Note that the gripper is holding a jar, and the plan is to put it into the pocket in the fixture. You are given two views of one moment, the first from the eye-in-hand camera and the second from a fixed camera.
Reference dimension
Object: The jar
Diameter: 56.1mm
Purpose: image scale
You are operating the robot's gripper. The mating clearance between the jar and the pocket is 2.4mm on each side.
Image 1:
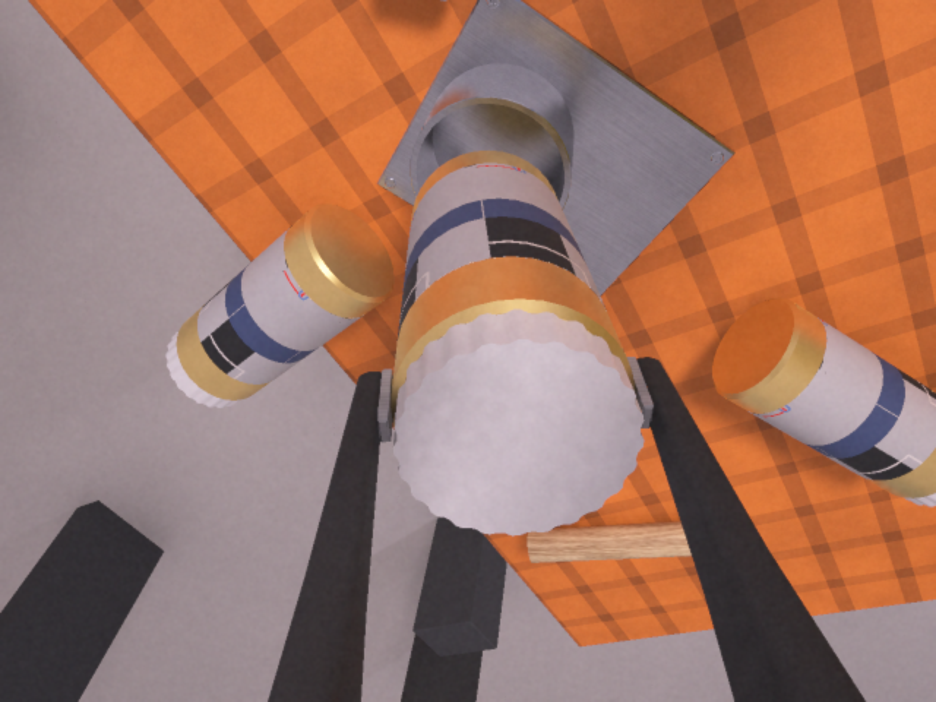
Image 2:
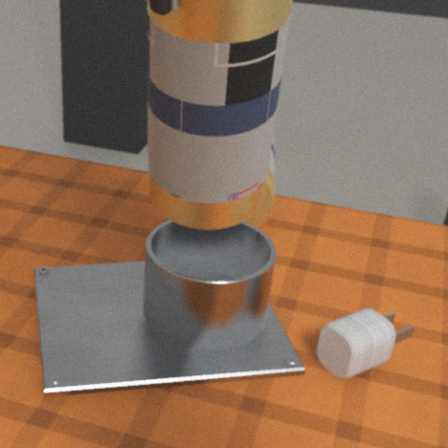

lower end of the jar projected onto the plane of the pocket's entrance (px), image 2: (201, 243)
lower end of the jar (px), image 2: (205, 193)
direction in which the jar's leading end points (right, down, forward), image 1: [-0.03, -0.53, 0.85]
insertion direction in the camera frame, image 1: [0.15, -0.63, 0.76]
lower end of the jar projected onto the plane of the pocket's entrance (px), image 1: (494, 189)
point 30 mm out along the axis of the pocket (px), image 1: (479, 213)
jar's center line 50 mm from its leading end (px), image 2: (211, 105)
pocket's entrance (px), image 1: (489, 178)
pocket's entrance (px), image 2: (210, 246)
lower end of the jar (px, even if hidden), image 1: (485, 223)
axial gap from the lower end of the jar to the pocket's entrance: 0.029 m
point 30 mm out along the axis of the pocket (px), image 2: (216, 193)
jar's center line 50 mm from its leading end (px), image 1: (494, 281)

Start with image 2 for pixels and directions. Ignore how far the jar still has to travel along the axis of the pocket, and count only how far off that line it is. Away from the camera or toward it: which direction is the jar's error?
Away from the camera.

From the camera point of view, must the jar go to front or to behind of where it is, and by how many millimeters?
To front, 1 mm

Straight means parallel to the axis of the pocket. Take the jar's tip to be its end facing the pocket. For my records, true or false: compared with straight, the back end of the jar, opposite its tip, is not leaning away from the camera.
True

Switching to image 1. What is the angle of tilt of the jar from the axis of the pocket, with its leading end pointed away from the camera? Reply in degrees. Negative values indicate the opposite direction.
10.1

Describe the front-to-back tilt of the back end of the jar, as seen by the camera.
Leaning toward the camera
